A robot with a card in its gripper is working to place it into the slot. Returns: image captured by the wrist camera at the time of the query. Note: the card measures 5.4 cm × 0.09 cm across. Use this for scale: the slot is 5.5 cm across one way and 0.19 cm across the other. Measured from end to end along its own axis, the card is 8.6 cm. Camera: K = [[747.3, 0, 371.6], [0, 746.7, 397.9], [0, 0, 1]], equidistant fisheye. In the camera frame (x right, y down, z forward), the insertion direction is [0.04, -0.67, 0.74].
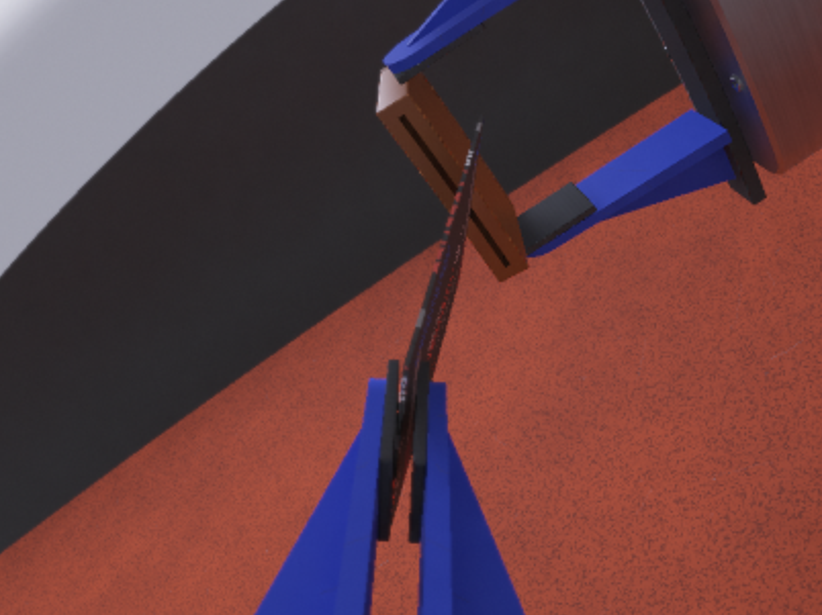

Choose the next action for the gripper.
Swing the card's back end 14° to the right and 6° nearer to the camera, pivoting on its leading end. Roll it 39° anticlockwise, as seen from its back end. Move the card 0.29 cm to the left. Then slide it straight in.
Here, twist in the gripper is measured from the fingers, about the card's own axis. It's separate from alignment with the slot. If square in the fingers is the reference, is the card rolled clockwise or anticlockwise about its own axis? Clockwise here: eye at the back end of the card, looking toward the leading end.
clockwise
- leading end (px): [470, 201]
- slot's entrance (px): [458, 194]
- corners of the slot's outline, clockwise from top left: [398, 119], [405, 115], [510, 263], [504, 266]
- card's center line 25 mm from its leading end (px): [453, 259]
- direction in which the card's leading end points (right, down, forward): [0.25, -0.75, 0.61]
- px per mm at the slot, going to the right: 3.7
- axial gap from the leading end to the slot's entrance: 0.42 cm
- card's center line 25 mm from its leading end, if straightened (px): [477, 249]
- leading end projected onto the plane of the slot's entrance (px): [468, 194]
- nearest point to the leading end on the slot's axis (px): [459, 201]
